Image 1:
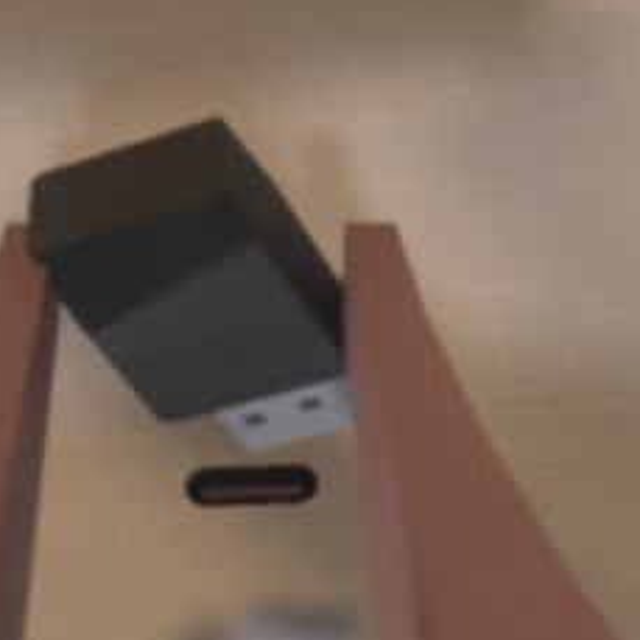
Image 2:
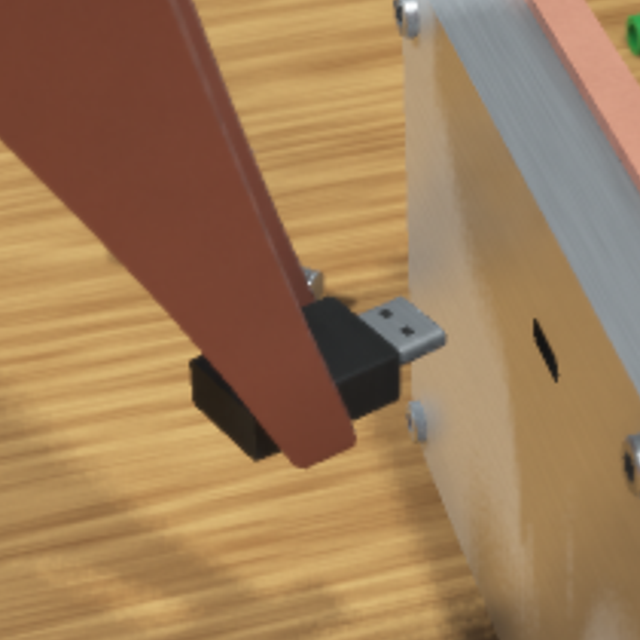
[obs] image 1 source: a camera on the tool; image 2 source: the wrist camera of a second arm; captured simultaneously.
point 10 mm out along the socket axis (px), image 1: (246, 395)
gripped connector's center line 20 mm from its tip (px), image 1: (158, 231)
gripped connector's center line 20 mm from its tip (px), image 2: (258, 394)
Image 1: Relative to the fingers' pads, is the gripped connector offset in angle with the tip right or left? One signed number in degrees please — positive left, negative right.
-25
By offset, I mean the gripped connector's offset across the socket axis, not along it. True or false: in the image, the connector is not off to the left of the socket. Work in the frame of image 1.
True
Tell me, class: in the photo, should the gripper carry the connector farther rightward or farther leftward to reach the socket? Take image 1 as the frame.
It should carry it farther leftward.
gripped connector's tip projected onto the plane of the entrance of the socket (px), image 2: (536, 301)
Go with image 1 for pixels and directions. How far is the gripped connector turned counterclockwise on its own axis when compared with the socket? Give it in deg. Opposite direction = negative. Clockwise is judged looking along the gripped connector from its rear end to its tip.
-1
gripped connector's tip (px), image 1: (303, 423)
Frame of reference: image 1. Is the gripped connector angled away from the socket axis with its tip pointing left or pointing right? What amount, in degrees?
right, 22°
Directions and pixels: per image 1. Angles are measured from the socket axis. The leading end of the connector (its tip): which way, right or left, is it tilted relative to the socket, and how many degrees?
Right, 22°
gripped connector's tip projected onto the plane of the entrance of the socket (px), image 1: (306, 530)
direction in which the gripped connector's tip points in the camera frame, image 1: [0.42, 0.61, 0.67]
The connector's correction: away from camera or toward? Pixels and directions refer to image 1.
Away from the camera.
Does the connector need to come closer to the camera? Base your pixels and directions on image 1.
No.
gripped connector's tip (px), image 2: (423, 320)
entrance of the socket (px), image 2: (545, 350)
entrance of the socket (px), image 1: (251, 485)
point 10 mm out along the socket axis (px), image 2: (450, 366)
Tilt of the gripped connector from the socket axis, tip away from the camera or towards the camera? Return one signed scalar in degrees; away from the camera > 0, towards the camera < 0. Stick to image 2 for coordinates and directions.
18
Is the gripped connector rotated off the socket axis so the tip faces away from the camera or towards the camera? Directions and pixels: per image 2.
away
